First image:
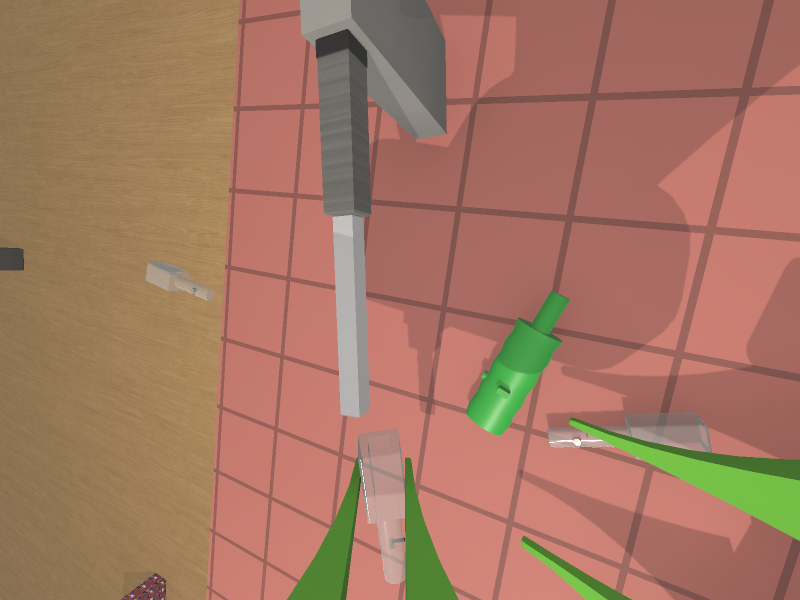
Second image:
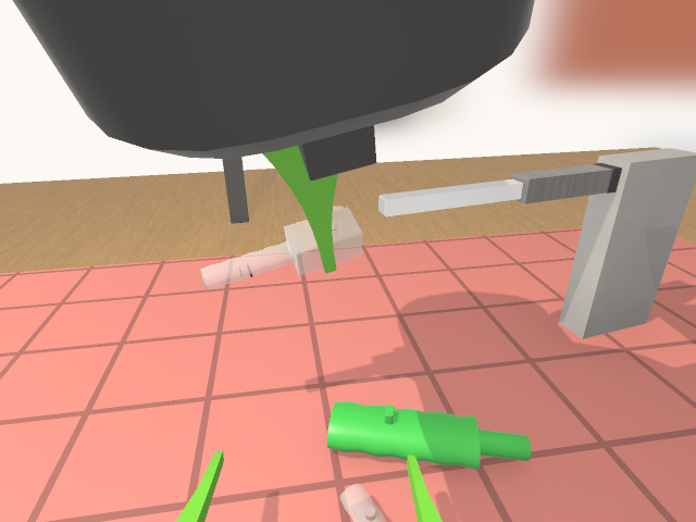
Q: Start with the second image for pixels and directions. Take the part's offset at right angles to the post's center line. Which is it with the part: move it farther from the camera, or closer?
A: Move it farther from the camera, 1 mm.
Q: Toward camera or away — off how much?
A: 1 mm toward the camera.
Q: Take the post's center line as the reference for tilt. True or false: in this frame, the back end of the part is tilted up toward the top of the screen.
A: False
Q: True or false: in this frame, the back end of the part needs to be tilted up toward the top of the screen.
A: True
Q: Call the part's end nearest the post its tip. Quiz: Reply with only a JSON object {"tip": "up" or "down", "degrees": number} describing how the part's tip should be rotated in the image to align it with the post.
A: {"tip": "down", "degrees": 9}
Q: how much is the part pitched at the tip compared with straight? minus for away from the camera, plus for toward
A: +3°
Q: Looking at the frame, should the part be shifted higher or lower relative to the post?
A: Higher
